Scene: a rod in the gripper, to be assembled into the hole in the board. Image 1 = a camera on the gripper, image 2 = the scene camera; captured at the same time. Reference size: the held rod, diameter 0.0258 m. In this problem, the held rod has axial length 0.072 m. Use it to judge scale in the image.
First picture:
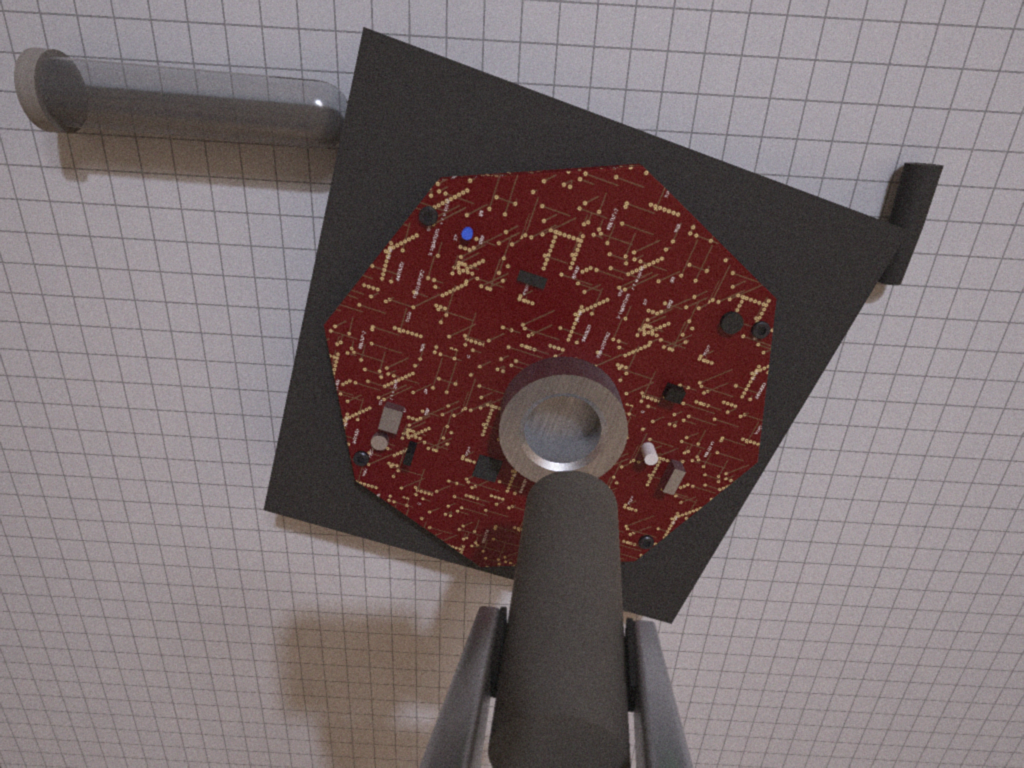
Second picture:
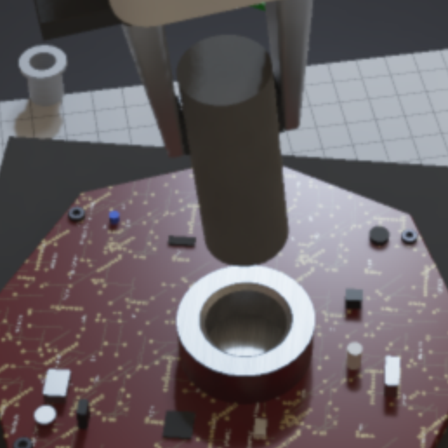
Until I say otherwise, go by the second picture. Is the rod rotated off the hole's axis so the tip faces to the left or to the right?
Right
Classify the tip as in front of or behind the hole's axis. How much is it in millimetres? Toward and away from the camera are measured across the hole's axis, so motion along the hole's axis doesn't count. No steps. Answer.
0 mm
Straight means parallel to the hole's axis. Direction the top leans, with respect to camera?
Toward the camera.
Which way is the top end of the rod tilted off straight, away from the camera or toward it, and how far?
Toward the camera, 3.7 degrees
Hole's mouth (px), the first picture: (563, 433)
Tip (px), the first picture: (571, 508)
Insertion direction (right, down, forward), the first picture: [0.02, -0.42, 0.91]
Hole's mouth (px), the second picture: (246, 318)
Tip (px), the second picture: (246, 232)
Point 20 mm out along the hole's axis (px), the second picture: (246, 279)
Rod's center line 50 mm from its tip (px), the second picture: (231, 123)
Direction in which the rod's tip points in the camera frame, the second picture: [0.02, 0.66, 0.75]
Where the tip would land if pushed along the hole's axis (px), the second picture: (246, 319)
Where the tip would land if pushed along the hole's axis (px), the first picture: (563, 434)
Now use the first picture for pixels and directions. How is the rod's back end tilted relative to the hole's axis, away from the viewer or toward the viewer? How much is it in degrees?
Away, 1.8°
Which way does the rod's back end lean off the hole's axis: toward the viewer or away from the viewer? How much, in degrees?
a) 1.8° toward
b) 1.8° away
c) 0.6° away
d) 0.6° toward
b
